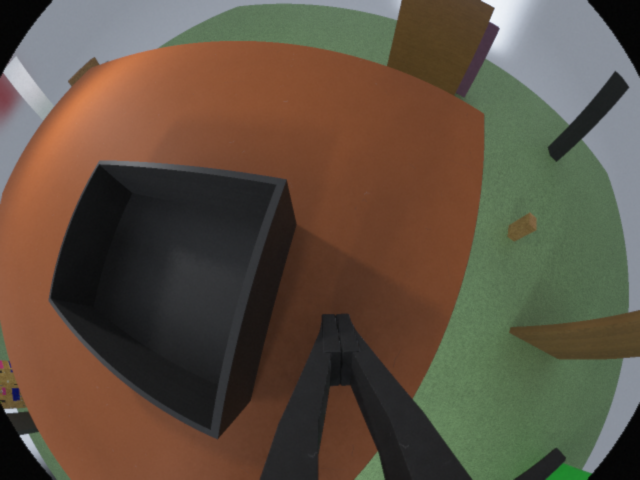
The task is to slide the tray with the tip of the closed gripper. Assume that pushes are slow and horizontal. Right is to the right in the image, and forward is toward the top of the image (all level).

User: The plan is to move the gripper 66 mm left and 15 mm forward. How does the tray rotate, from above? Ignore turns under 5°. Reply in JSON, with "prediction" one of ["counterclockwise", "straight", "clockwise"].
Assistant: {"prediction": "straight"}
